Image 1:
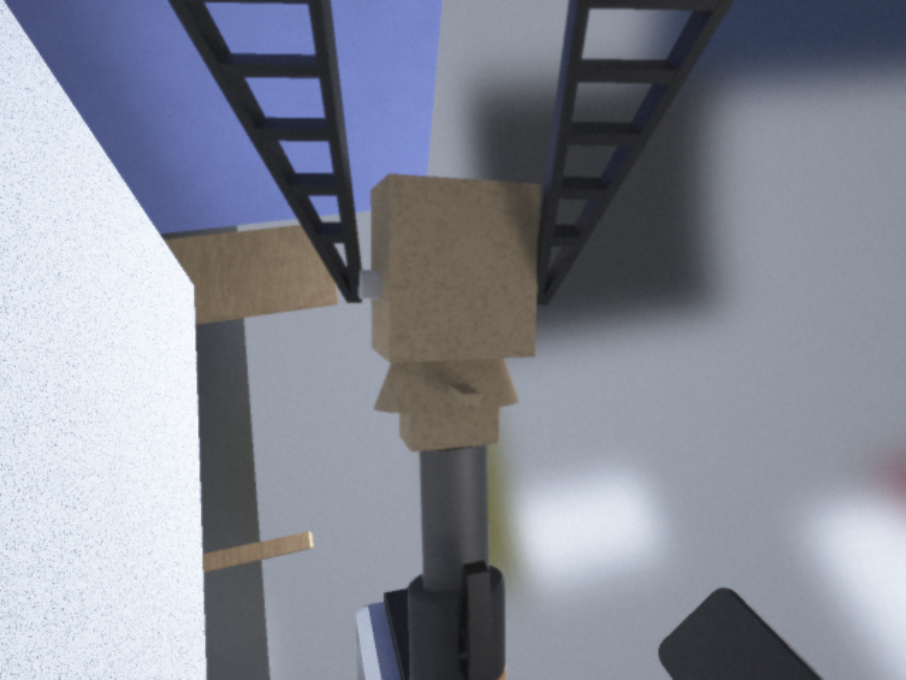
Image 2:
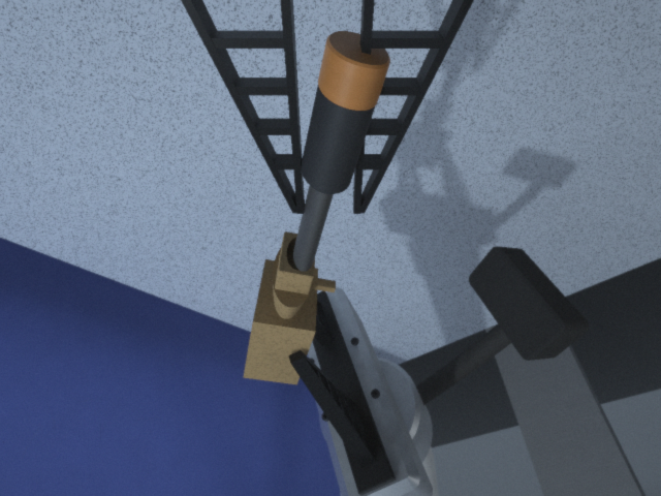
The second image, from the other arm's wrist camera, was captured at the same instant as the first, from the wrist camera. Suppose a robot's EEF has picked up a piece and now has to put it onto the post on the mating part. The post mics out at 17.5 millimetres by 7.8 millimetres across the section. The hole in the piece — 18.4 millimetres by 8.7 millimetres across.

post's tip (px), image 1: (453, 444)
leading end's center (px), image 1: (448, 440)
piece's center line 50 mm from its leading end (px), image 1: (450, 235)
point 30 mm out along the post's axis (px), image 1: (451, 322)
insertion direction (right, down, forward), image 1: [0.02, 0.99, 0.14]
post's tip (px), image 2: (304, 254)
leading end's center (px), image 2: (298, 252)
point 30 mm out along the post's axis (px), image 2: (290, 304)
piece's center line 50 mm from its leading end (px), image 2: (278, 333)
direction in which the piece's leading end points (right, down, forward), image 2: [0.23, -0.74, -0.63]
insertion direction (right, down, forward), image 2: [0.23, -0.71, -0.66]
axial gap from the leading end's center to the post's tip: 0.5 mm
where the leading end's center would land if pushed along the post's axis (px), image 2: (298, 251)
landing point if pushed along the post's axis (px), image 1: (448, 442)
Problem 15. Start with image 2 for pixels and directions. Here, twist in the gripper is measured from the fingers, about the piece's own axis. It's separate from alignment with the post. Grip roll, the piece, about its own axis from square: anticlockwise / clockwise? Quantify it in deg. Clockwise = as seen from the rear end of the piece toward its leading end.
anticlockwise, 18°
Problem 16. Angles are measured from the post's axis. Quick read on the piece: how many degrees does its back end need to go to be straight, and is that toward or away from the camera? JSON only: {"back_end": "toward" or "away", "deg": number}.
{"back_end": "away", "deg": 2}
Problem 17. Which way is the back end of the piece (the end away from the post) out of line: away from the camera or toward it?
Toward it
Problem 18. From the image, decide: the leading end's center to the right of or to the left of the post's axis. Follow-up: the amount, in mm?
left, 2.1 mm
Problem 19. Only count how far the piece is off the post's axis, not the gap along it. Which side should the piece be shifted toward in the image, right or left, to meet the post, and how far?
Right, 2.1 mm
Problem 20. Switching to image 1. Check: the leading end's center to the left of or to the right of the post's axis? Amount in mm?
left, 1.3 mm
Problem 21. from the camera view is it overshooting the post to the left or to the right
to the left
